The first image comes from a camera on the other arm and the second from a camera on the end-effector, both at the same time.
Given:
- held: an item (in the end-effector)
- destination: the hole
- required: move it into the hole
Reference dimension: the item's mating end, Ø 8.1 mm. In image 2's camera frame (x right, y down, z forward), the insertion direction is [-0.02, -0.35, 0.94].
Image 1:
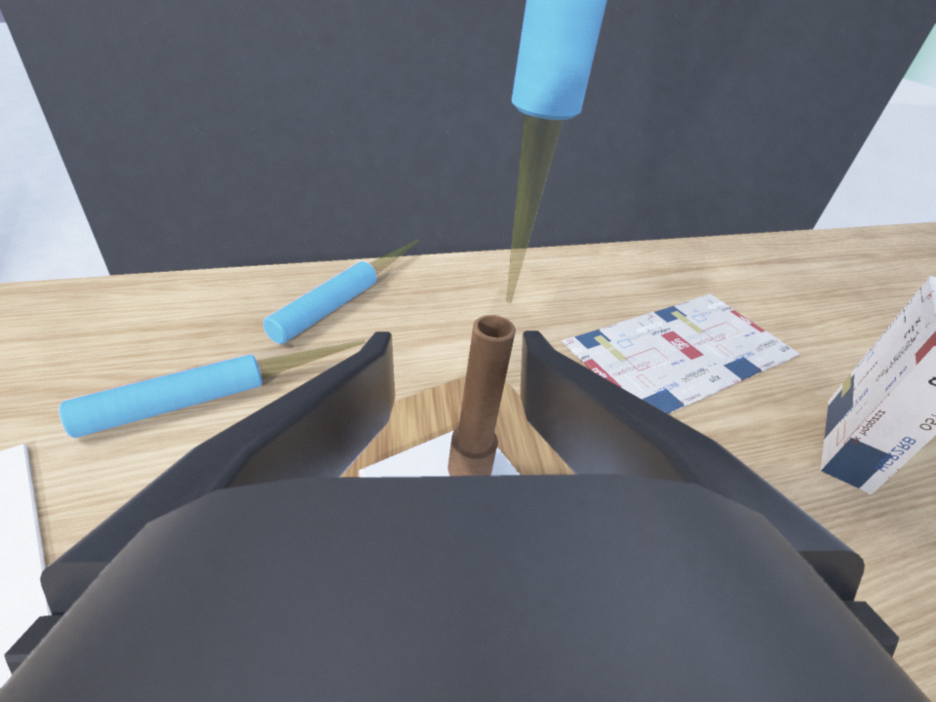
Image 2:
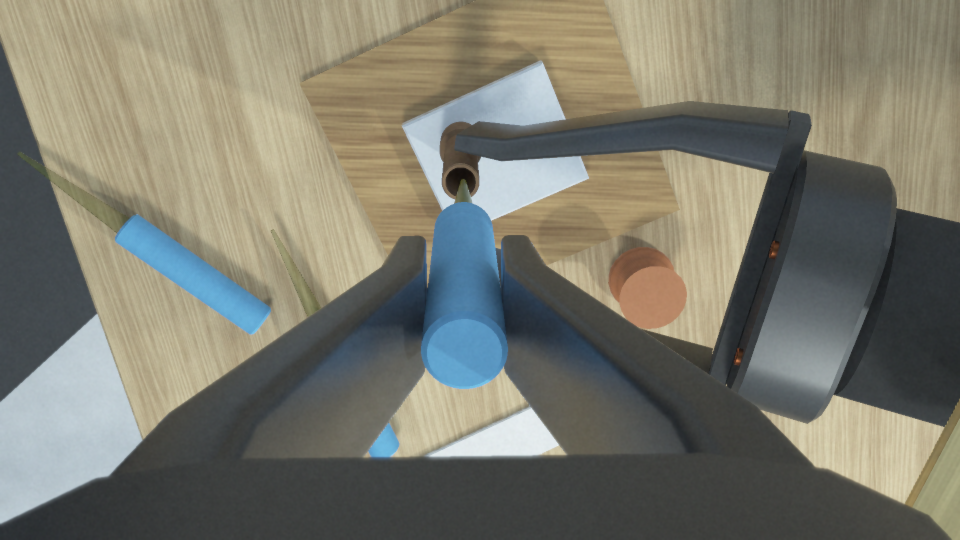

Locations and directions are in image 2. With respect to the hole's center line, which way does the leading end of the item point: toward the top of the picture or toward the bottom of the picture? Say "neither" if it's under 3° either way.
neither
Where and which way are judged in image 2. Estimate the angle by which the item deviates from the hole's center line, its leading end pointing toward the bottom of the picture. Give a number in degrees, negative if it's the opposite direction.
0
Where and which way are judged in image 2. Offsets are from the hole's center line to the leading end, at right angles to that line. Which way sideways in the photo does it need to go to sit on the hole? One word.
left
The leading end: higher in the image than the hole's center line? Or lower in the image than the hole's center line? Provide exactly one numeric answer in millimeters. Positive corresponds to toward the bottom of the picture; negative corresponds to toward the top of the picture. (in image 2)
-2
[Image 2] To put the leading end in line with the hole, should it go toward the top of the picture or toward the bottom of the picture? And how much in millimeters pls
Down, 2 mm
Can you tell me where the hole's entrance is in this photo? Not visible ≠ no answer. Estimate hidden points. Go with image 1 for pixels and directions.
(494, 326)
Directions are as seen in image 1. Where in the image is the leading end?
(508, 301)
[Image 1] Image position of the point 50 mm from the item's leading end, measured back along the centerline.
(547, 96)
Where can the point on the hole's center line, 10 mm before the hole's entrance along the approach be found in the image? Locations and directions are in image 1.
(499, 296)
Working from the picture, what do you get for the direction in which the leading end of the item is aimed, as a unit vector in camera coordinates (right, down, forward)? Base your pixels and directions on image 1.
[-0.10, 0.76, 0.65]
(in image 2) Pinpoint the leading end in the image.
(463, 181)
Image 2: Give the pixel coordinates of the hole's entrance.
(460, 182)
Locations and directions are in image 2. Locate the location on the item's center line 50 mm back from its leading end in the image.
(463, 232)
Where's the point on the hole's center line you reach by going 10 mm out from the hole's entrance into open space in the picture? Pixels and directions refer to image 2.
(460, 190)
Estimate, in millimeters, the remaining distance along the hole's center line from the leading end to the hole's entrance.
9 mm
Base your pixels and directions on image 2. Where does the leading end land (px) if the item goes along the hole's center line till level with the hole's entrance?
(463, 174)
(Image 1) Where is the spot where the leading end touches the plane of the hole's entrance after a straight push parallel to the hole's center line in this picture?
(503, 328)
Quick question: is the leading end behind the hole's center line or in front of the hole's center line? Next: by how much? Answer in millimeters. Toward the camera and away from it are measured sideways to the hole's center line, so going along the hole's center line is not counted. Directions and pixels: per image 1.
0 mm
